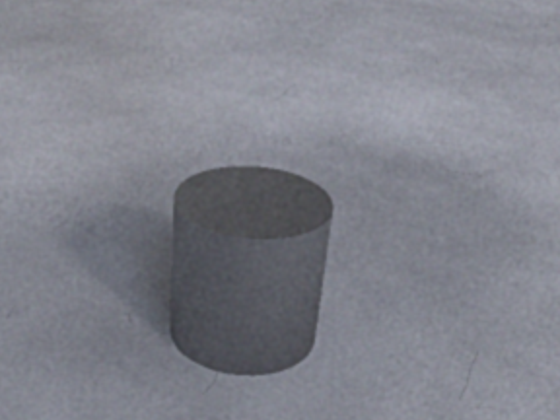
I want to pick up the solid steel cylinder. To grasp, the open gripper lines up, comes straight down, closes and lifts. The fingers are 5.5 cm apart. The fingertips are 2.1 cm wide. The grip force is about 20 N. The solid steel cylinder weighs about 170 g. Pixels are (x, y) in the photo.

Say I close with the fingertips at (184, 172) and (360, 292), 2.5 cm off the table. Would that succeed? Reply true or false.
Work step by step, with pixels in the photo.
Way in: clear.
The fingers overlap it by 0.6 cm from their tips.
Width at the pads: 2.9 cm
Once gripped, the pads press on it head-on.
Weight: about 170 g
Center of mass: (247, 268), 0.2 cm horizontally from the middle of where it's gripped
The pads can hold that.
Answer: true
